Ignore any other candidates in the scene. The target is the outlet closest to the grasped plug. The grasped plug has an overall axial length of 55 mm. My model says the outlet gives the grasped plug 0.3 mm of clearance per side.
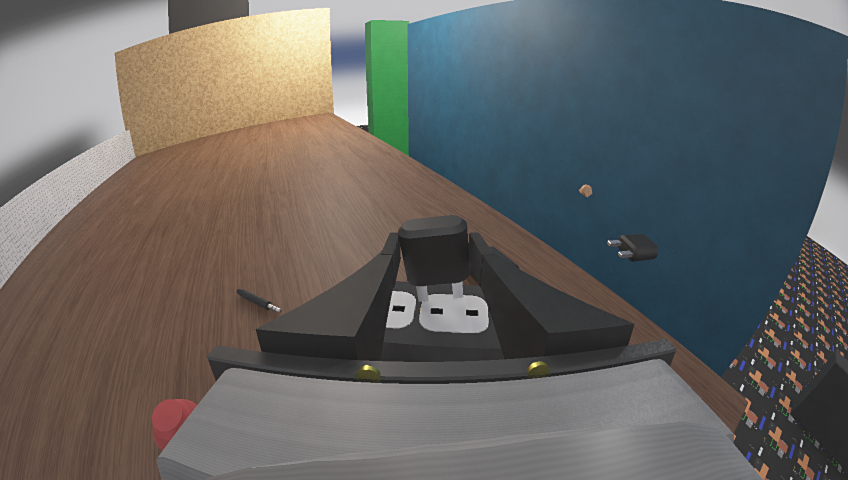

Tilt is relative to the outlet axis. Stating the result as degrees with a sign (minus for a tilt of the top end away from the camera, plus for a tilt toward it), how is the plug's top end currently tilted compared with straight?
+2°

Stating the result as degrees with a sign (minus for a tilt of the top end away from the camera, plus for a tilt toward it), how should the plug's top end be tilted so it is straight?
-2°

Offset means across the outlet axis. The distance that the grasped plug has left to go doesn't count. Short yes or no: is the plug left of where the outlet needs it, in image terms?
Yes

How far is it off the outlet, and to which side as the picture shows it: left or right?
9 mm to the left

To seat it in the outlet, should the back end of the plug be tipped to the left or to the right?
right

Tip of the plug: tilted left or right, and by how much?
Right by 7°

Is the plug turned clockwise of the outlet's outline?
No.

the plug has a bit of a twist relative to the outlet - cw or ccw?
ccw

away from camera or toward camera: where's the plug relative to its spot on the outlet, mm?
away from camera, 9 mm

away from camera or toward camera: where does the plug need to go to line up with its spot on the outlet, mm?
toward camera, 9 mm
